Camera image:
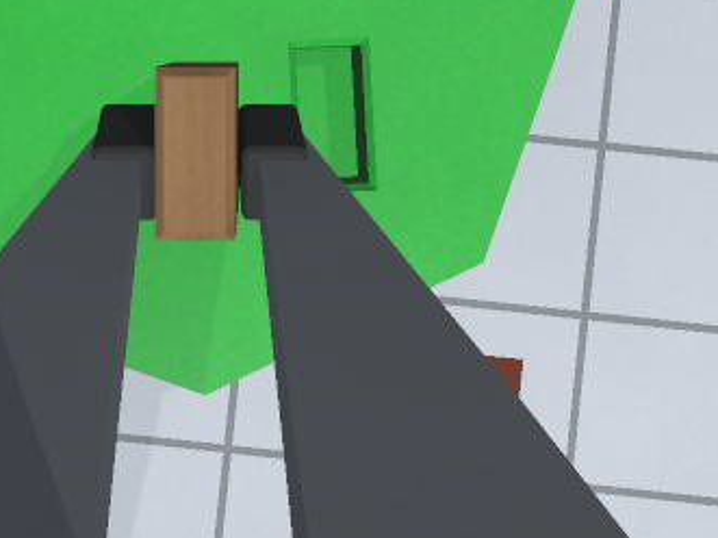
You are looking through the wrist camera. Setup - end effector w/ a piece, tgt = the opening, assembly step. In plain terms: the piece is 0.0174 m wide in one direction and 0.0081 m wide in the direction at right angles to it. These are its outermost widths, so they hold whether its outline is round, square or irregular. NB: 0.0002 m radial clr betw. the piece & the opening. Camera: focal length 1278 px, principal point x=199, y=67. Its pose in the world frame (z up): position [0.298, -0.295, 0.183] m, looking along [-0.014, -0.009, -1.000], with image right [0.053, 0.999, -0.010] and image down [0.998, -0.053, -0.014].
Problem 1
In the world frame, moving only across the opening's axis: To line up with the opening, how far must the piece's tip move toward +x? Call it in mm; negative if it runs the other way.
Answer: -1
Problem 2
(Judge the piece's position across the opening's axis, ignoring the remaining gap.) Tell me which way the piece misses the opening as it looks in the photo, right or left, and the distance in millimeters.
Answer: Left, 16 millimeters
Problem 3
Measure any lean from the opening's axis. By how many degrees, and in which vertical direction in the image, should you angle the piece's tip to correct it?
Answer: 2.0° down
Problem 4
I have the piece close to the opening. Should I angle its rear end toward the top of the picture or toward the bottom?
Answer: Top
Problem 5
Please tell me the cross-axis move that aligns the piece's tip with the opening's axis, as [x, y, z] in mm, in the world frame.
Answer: [-1.1, 16.2, 0.0]
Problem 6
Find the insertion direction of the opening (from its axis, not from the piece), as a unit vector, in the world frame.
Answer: [0.00, 0.00, -1.00]
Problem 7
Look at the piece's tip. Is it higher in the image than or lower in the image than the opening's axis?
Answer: Lower
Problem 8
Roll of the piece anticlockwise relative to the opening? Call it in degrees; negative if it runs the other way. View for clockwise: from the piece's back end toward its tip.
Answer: -3.1
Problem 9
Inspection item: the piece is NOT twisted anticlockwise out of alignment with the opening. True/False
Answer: True
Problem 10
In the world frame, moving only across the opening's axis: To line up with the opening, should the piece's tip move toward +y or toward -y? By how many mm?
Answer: +y, 16 mm
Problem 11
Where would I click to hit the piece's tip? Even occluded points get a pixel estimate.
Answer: x=206, y=132
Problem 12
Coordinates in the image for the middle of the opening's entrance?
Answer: x=332, y=115
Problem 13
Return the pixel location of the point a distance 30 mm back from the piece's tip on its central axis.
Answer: x=194, y=154
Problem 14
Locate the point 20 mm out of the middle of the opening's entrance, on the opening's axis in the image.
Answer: x=349, y=119
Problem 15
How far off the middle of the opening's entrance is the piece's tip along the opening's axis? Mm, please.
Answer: Unclear when looking along the axis: probably 3 to 20 mm. A side view would help.
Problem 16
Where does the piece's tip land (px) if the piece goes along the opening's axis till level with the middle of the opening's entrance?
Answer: x=206, y=130
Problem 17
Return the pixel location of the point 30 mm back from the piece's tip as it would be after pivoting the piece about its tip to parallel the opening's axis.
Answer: x=204, y=144
